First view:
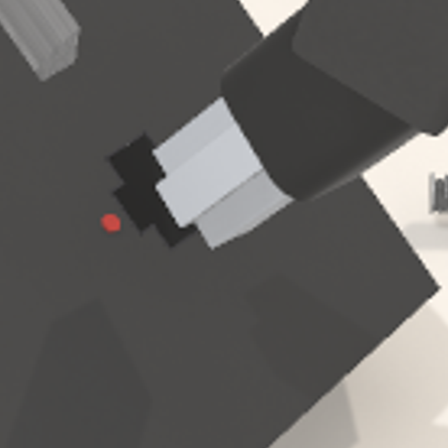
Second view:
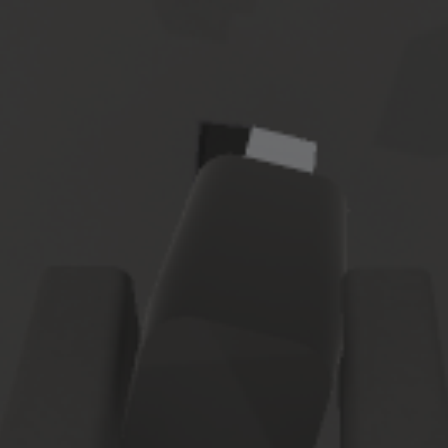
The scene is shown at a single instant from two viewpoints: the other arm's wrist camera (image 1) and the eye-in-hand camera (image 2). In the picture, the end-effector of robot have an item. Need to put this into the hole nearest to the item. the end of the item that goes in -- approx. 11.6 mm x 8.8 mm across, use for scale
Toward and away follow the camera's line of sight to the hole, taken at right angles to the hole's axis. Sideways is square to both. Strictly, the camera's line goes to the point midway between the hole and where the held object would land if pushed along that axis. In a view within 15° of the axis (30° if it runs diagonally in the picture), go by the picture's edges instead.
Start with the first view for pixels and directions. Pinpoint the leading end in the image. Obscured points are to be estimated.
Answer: (201, 192)
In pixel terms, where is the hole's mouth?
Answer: (157, 190)
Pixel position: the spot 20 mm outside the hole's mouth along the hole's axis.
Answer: (268, 112)
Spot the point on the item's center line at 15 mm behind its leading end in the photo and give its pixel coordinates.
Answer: (290, 125)
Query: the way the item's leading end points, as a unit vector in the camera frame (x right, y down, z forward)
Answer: [-0.62, 0.42, 0.66]
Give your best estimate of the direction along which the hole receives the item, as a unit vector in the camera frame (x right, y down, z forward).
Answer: [-0.62, 0.38, 0.68]
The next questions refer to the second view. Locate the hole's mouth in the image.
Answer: (226, 177)
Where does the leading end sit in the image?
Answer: (271, 187)
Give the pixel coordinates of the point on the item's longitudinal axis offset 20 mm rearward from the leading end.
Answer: (256, 260)
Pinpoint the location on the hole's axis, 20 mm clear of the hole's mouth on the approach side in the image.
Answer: (214, 238)
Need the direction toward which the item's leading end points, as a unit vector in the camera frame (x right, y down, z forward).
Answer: [0.04, -0.40, 0.92]
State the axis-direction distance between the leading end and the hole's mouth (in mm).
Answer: 10
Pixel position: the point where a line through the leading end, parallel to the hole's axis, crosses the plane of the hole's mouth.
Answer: (273, 158)
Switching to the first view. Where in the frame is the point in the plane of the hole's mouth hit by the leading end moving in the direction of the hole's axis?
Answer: (145, 230)
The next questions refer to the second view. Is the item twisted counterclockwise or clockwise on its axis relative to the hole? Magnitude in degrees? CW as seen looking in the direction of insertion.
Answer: 7.7° clockwise
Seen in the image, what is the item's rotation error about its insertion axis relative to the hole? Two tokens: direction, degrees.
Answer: clockwise 7.7
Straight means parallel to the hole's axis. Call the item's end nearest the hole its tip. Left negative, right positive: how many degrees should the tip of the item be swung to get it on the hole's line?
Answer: -2.0°
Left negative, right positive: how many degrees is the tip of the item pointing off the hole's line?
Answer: 2.0°
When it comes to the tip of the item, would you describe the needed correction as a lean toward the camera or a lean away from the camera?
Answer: Away
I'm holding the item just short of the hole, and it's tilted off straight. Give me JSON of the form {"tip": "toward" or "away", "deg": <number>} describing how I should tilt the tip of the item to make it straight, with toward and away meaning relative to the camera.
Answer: {"tip": "away", "deg": 1.7}
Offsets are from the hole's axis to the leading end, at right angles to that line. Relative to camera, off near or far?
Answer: Near
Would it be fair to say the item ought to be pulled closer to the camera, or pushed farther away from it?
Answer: pushed
